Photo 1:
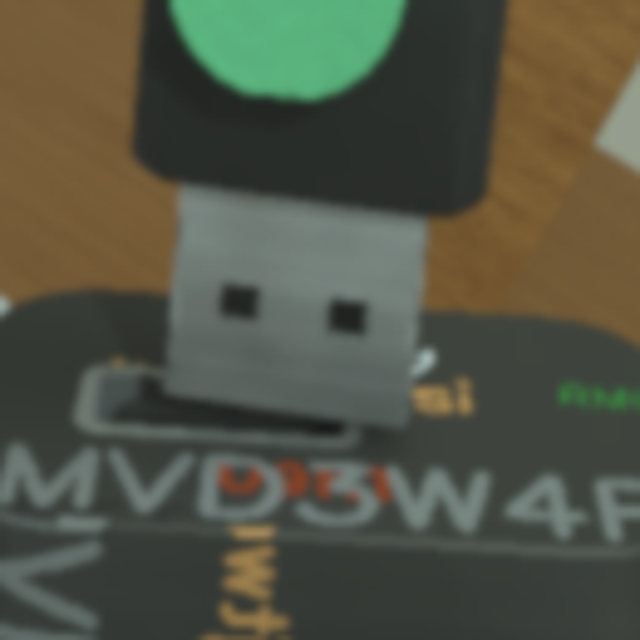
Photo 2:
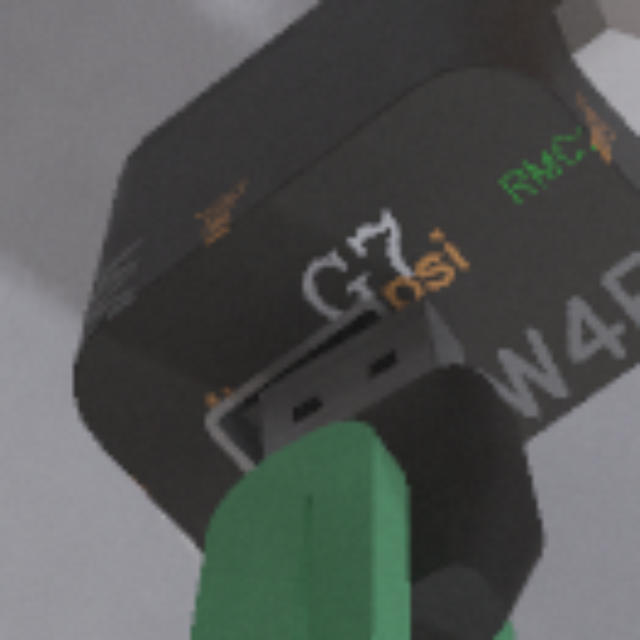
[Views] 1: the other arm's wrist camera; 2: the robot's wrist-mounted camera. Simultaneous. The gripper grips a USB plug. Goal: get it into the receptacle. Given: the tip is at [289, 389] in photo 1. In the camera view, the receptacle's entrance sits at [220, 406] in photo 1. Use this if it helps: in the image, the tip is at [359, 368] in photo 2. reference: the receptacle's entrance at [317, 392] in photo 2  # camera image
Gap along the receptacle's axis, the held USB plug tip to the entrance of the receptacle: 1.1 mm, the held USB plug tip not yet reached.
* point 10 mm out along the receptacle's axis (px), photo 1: [232, 214]
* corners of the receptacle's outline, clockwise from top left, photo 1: [99, 373], [345, 388], [346, 440], [88, 424]
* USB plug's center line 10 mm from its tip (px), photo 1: [306, 204]
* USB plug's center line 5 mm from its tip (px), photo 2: [364, 408]
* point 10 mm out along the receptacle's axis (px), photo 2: [314, 467]
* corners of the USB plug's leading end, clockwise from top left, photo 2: [257, 390], [423, 292], [462, 346], [297, 442]
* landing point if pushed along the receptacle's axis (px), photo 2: [360, 361]
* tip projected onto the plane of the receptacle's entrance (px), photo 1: [288, 409]
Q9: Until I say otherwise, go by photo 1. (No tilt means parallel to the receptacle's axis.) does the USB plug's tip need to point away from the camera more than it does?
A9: no
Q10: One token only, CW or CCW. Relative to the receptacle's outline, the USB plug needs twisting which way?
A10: CCW
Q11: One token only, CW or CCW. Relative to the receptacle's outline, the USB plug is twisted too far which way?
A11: CW
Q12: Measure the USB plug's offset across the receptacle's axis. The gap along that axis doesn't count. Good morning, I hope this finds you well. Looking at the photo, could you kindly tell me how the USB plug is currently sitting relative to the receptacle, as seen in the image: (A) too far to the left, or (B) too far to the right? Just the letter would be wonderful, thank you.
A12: B
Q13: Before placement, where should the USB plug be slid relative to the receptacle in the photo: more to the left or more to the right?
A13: It should be slid more to the left.
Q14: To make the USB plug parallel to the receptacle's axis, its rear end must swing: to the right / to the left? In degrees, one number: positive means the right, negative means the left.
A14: -1.2
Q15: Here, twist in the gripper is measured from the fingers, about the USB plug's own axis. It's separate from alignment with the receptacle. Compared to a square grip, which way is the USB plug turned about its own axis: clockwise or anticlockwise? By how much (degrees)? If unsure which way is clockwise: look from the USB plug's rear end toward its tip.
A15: anticlockwise, 0.1°
